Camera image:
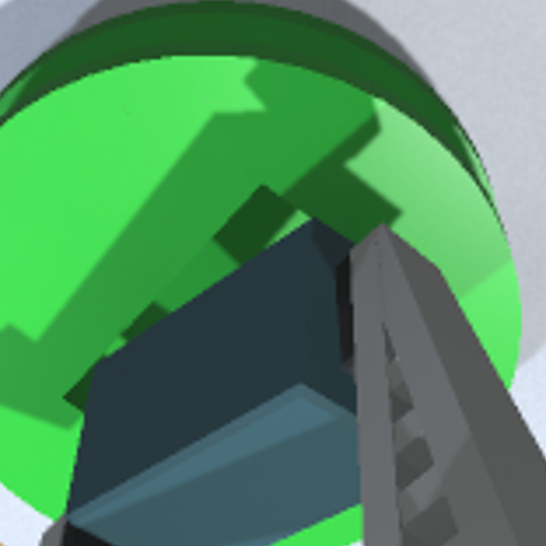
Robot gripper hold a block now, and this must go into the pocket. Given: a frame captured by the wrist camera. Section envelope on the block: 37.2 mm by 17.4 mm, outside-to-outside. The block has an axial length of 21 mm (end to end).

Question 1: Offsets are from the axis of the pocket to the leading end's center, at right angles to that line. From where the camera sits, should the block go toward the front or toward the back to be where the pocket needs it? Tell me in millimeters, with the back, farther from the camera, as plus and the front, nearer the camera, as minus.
+6.2 mm
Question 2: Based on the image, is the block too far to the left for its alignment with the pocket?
No
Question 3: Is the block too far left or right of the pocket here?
right
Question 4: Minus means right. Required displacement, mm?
4.3 mm
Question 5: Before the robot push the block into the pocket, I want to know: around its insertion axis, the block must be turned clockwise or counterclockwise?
Counterclockwise
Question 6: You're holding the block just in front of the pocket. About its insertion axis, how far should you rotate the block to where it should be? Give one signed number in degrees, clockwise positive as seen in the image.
-3°
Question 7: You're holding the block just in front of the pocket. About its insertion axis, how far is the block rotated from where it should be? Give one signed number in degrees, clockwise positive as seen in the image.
+3°
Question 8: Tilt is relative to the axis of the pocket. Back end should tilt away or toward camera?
toward
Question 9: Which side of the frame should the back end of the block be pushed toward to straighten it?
Right
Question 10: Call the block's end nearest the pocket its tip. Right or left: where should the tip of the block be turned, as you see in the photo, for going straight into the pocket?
left
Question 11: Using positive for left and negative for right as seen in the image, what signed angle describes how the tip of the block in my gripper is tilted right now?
-3°
